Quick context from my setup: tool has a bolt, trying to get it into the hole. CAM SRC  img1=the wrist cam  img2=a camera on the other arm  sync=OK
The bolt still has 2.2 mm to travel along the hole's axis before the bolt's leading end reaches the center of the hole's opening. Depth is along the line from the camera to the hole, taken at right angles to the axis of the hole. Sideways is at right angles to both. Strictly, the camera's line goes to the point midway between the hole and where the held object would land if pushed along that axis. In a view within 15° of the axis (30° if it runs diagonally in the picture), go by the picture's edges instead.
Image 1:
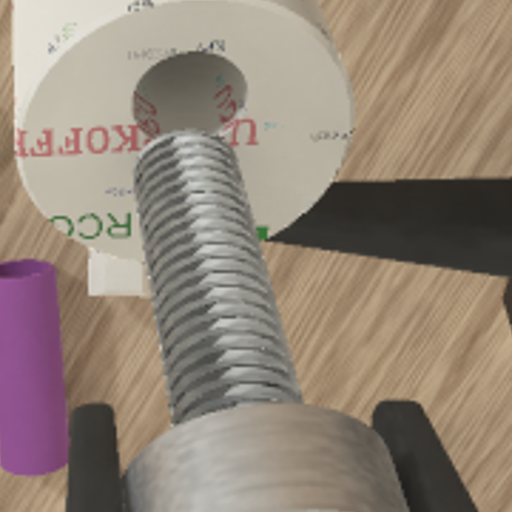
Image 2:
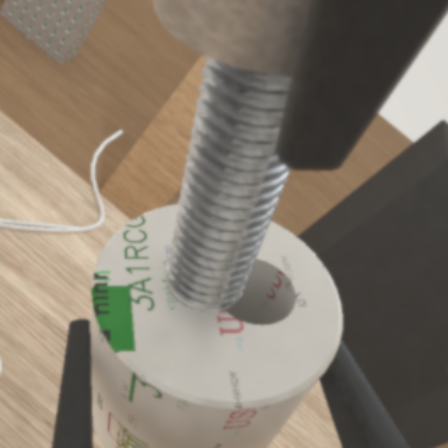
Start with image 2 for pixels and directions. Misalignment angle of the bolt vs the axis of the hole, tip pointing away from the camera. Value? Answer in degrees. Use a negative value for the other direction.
+1
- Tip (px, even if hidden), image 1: (183, 167)
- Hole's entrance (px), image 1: (189, 101)
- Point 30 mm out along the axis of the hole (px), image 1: (220, 240)
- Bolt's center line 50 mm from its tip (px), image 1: (242, 439)
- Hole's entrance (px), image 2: (253, 289)
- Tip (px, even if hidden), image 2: (204, 280)
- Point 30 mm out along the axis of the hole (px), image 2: (298, 181)
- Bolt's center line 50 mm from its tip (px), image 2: (267, 55)
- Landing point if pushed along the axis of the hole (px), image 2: (202, 287)
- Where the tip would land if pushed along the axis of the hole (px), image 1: (181, 158)
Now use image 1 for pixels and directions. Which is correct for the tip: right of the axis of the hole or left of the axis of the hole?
Left
